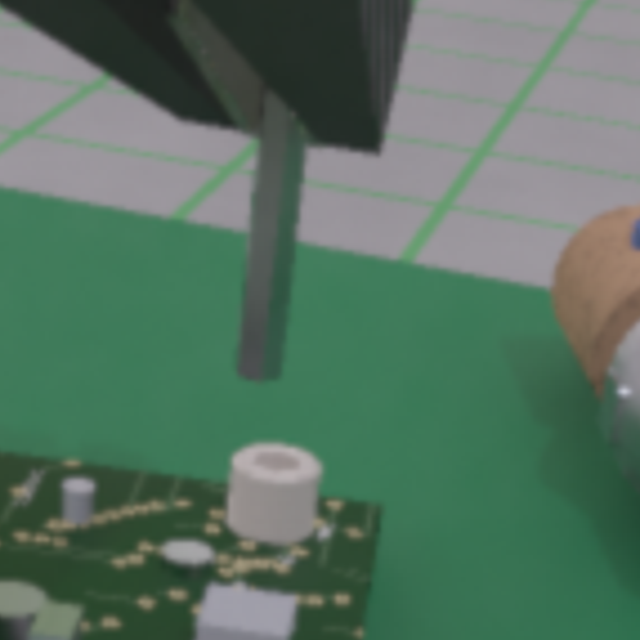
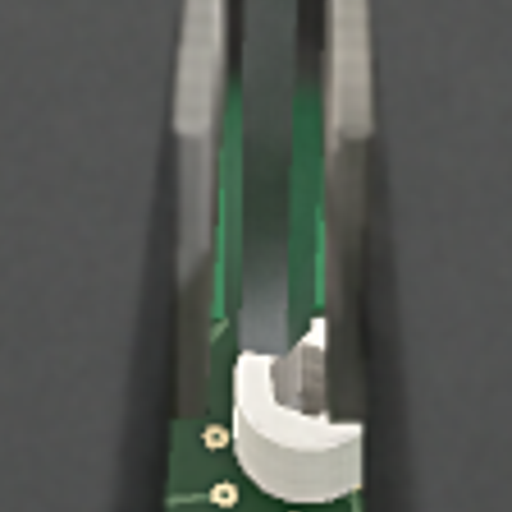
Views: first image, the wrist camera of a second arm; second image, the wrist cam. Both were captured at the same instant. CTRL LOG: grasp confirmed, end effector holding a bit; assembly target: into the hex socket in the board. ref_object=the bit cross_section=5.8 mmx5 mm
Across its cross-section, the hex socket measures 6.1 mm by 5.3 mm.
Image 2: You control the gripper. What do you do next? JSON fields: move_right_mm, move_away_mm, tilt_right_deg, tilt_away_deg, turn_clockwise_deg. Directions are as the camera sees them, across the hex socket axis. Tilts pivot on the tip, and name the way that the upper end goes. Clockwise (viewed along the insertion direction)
{"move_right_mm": 2.8, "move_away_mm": 2.3, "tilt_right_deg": 0, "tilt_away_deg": 0, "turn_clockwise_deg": 13}
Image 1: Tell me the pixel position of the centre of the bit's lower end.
x=257, y=374
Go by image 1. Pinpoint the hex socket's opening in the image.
x=277, y=461
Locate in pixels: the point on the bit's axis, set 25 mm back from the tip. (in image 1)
x=281, y=151
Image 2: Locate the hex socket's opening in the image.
x=309, y=379
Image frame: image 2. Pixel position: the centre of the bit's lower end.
x=268, y=324
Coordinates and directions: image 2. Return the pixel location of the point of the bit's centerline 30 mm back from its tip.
x=275, y=46
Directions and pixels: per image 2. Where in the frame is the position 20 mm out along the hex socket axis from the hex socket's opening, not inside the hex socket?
x=316, y=217
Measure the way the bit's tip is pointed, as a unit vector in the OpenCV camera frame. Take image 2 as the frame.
[-0.01, 0.64, 0.77]
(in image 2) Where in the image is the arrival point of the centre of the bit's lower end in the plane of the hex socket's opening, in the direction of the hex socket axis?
x=267, y=408
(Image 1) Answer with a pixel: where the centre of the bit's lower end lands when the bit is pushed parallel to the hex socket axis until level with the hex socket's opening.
x=248, y=463
